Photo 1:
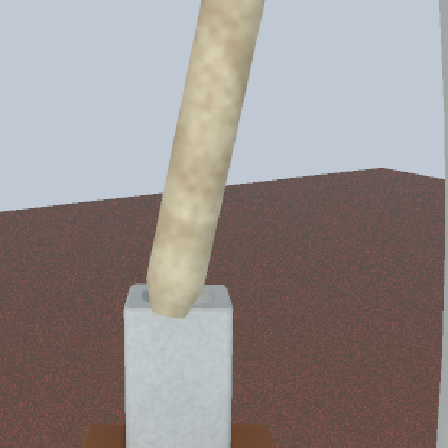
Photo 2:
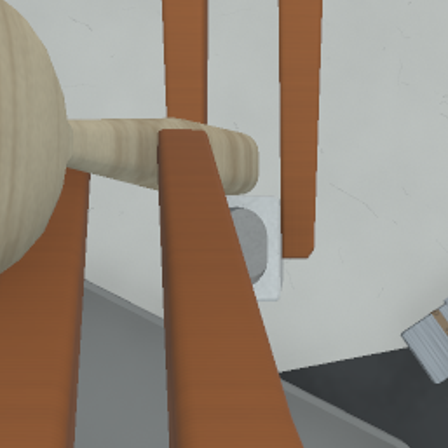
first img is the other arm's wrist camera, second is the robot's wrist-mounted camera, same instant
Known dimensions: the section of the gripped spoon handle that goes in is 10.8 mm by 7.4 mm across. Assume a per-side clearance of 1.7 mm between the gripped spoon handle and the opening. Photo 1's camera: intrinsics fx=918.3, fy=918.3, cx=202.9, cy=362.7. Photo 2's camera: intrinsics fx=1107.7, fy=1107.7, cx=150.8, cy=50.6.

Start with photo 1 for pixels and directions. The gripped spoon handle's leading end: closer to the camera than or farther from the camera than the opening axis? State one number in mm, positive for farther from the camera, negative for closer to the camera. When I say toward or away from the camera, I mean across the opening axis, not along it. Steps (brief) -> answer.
Leading end at (168, 312), opening at (178, 295)
Gap along the axis ≈ 0.6 mm
Pushed straight in, it lands at (168, 316)
Its miss has a component of 21.5 px closer to the camera
Scale that way ≈ 1.47 px/mm
Offset = 21.5 / 1.47 = 14.6 mm
Final answer: -14.6

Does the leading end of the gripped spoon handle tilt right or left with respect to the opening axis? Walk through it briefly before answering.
Leading end at (168, 312)
30 mm back along its center line: (217, 76)
If it were straight, that would be at (167, 70)
The difference has a component of 49.4 px right
At about 8.21 px/mm, that's 49.4 / 8.21 = 6.0 mm
Its rear end leans asin(6.0 / 30) = 12° that way, so its leading end points left
Final answer: left

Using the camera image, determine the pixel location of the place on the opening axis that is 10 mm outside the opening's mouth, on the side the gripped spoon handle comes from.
(178, 226)

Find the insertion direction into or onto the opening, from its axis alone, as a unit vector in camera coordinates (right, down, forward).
[-0.01, 0.96, 0.26]

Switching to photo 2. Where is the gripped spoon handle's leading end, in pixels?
(243, 164)

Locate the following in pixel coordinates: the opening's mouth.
(236, 247)

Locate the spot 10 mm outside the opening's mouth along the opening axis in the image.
(233, 249)

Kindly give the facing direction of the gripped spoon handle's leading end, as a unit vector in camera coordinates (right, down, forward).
[0.32, 0.13, 0.94]

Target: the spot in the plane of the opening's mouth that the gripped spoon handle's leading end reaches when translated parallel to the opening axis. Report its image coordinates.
(243, 164)

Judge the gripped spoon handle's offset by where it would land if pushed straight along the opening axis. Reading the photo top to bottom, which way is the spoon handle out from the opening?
Toward the top

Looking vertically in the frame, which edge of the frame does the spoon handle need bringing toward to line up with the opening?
The bottom edge
